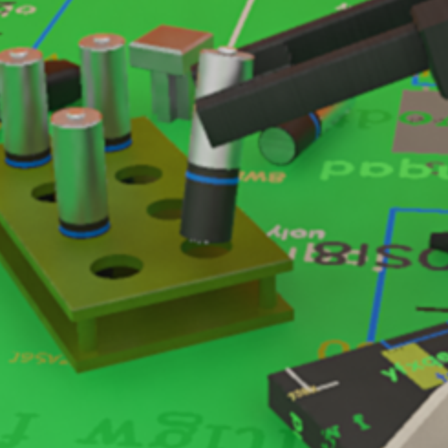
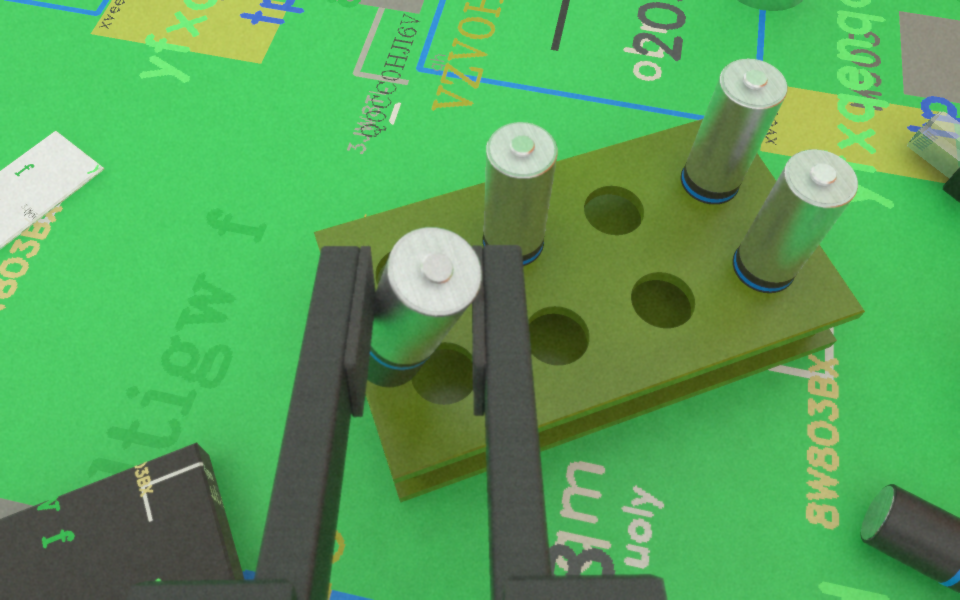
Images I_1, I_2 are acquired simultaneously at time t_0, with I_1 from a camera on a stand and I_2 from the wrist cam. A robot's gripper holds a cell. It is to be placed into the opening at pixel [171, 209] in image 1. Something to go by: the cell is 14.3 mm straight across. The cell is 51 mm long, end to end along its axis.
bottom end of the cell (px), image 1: [205, 237]
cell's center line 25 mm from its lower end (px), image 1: [216, 146]
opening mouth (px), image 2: [556, 335]
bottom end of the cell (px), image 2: [388, 354]
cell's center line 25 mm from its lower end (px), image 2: [408, 319]
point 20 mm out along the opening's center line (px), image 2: [566, 291]
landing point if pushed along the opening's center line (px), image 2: [391, 370]
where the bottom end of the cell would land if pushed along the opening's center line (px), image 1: [206, 265]

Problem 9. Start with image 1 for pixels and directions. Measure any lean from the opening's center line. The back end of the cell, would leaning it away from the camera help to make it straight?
No

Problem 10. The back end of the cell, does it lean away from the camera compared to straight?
Yes

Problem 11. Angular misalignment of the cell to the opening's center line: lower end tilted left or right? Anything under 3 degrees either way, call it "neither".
left

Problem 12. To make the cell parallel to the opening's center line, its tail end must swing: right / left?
left

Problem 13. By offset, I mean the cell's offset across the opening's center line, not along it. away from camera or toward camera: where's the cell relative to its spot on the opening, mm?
toward camera, 36.2 mm

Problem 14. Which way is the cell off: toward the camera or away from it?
Toward the camera, 36.2 mm.

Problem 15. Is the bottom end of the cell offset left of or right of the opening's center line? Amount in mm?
9.2 mm right

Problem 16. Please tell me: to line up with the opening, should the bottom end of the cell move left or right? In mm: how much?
9.2 mm left

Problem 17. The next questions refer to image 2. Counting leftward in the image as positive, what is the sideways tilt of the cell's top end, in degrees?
-13.8°

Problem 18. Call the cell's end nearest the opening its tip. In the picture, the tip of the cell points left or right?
left
